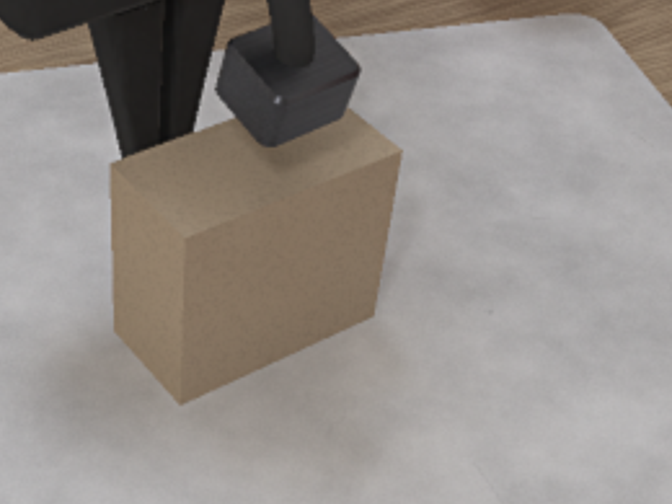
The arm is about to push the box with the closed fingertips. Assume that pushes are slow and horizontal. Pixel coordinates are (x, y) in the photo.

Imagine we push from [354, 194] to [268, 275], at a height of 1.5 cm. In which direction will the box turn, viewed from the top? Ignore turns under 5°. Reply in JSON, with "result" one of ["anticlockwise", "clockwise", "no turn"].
{"result": "no turn"}
